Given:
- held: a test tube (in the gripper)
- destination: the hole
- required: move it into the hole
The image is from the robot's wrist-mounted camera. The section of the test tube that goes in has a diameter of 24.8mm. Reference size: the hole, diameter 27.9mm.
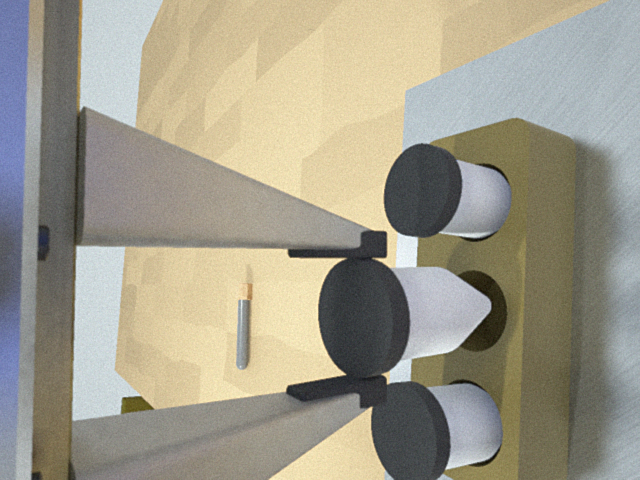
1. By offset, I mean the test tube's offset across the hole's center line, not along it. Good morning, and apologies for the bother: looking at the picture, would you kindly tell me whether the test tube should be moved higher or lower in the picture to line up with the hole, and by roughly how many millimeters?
Lower, by 2 mm
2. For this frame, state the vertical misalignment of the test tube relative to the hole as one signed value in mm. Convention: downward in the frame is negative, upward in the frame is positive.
+2 mm
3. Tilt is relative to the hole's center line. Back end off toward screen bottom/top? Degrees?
Toward screen bottom, 4°
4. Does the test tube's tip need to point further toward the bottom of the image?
Yes
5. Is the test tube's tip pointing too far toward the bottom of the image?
No
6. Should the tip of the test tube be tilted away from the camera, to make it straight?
No
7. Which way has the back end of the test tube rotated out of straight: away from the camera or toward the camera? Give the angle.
Toward the camera, 3°
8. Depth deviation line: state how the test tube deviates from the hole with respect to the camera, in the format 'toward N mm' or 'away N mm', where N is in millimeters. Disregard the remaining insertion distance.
toward 11 mm
